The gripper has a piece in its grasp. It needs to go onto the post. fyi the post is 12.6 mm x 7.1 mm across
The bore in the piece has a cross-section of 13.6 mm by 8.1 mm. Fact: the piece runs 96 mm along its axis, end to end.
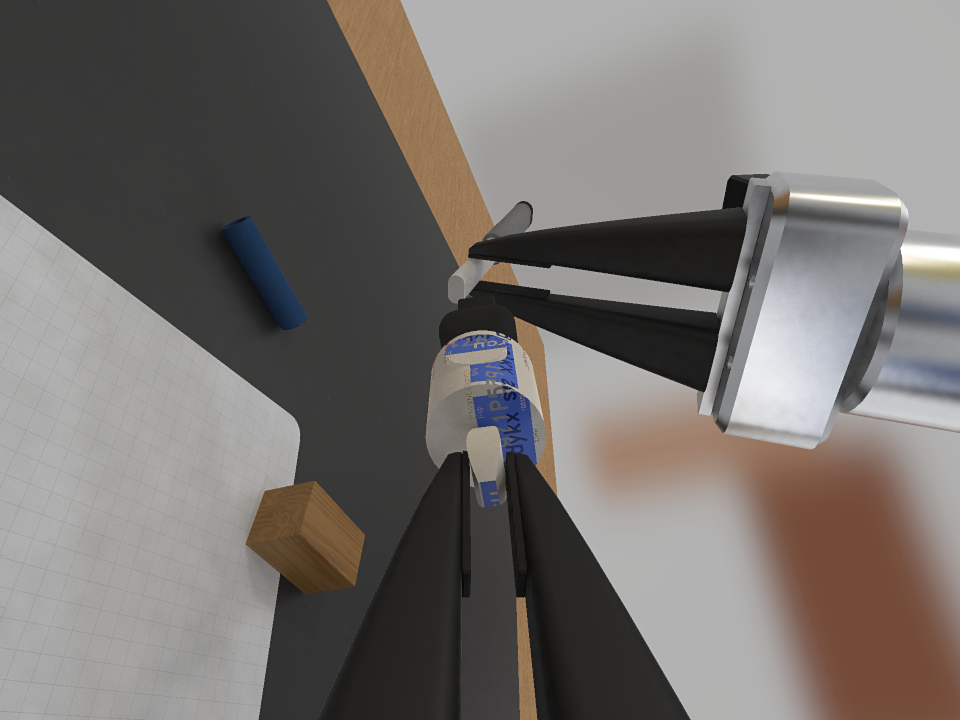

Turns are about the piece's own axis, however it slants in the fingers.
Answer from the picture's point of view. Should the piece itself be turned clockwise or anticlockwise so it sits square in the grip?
Clockwise

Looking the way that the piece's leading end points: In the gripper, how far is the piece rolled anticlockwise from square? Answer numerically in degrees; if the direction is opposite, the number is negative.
10.2
